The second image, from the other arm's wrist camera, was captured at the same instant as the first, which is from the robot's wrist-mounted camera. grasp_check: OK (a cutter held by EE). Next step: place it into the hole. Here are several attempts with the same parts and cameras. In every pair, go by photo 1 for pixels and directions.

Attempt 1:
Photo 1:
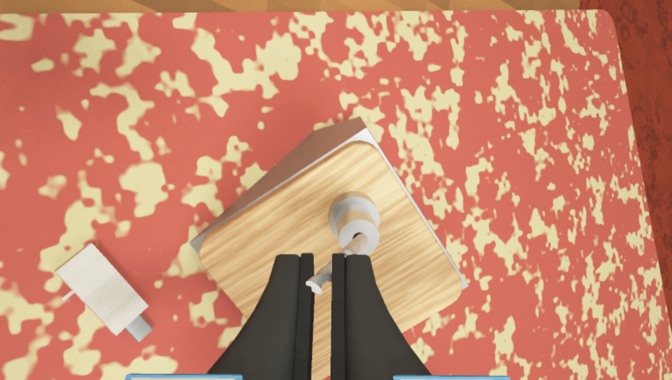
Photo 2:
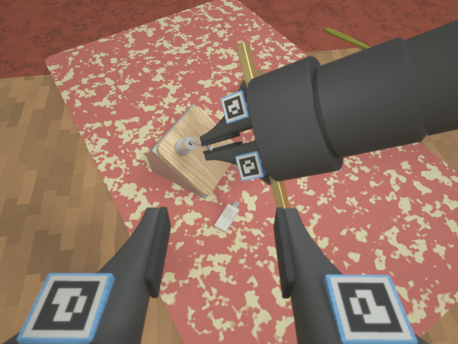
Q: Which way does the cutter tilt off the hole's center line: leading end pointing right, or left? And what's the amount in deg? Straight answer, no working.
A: 13° right
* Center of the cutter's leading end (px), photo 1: [362, 239]
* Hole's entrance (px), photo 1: [359, 238]
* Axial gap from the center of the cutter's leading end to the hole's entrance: 7.9 mm

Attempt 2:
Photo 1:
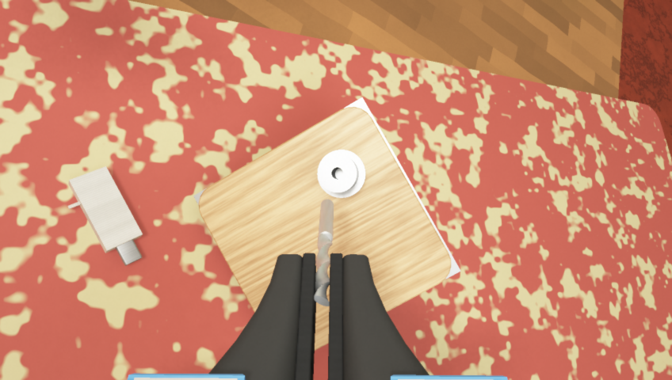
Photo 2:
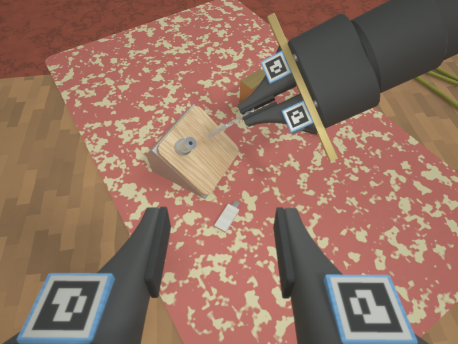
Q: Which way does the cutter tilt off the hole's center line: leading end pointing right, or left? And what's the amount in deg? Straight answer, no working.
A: 5° left
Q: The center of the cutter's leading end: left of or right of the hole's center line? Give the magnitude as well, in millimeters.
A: 0.9 mm left
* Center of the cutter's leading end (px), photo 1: [327, 204]
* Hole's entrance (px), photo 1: [337, 173]
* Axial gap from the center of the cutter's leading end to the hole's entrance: 18.5 mm

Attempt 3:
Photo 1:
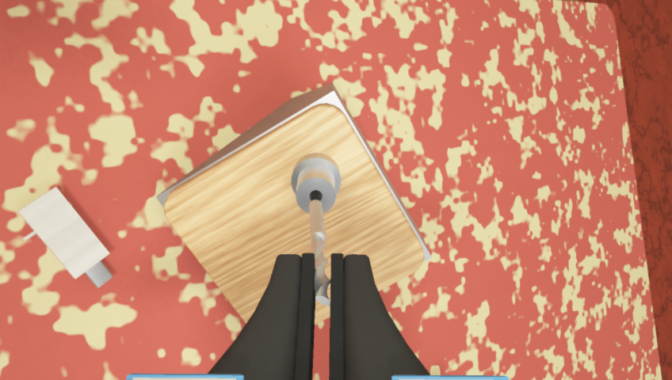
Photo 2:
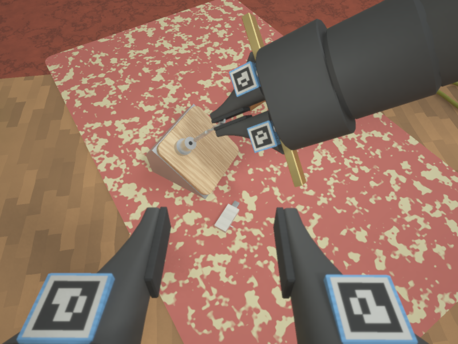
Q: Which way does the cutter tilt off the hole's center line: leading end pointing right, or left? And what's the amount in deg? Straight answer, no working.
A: 2° left
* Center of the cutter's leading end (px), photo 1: [315, 205]
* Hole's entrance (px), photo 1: [315, 196]
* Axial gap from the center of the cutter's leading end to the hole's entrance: 11.5 mm
